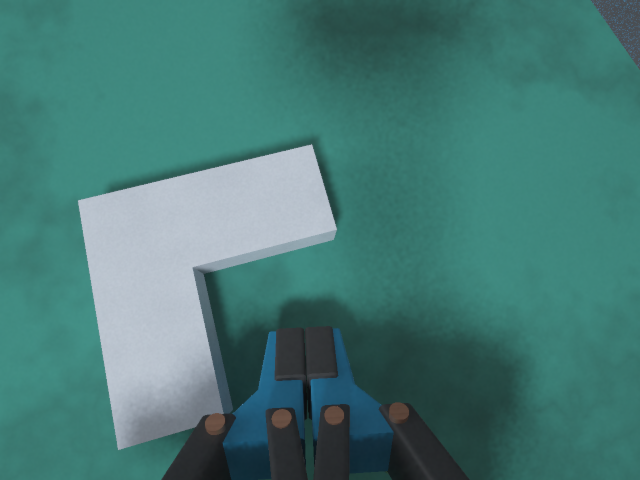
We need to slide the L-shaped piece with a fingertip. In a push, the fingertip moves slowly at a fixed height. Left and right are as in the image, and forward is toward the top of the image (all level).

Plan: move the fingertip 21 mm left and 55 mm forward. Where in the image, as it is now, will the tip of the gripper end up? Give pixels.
(244, 177)

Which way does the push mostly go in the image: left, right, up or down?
up

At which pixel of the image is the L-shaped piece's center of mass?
(195, 268)

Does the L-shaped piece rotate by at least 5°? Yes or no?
Yes

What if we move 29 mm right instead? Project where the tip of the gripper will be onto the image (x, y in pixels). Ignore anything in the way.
(401, 349)

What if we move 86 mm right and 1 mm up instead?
(583, 349)
